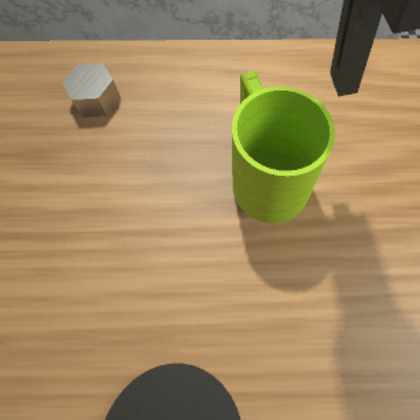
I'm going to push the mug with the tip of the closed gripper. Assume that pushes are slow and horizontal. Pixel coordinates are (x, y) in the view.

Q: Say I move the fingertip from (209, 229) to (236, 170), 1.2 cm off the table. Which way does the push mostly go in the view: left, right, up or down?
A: up

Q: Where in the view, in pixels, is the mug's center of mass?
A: (272, 156)

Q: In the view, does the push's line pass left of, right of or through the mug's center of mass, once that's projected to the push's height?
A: Left of it

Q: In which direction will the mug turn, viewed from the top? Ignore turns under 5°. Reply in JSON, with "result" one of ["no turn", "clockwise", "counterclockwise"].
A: {"result": "clockwise"}
